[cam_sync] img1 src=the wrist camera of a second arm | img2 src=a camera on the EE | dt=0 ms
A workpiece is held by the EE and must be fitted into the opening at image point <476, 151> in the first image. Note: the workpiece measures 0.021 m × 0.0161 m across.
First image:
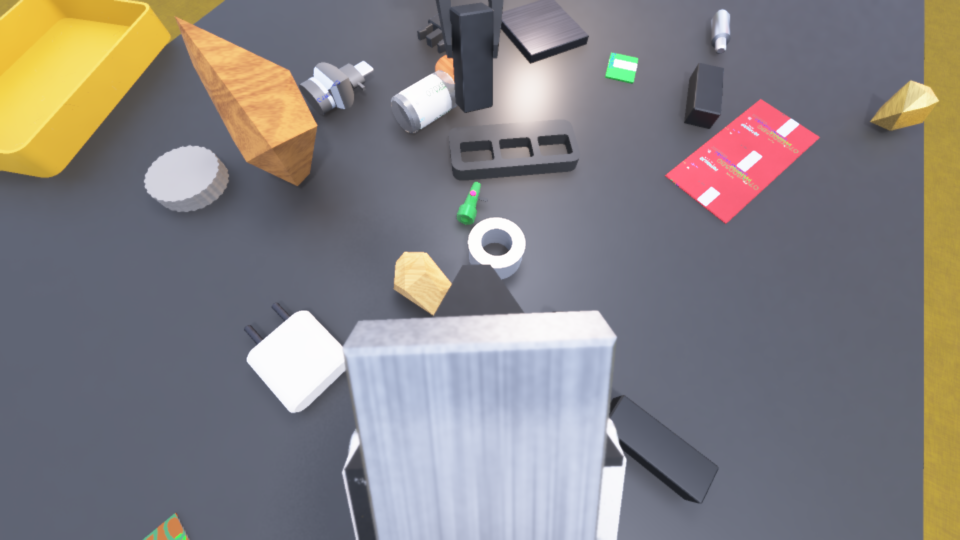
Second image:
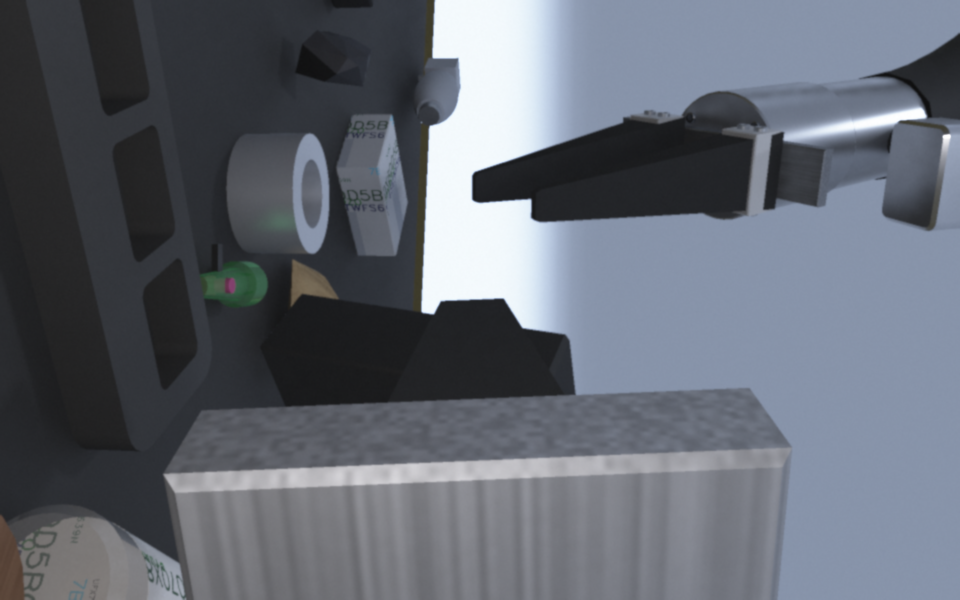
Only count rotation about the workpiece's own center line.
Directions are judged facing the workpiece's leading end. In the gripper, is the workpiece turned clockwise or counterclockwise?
clockwise
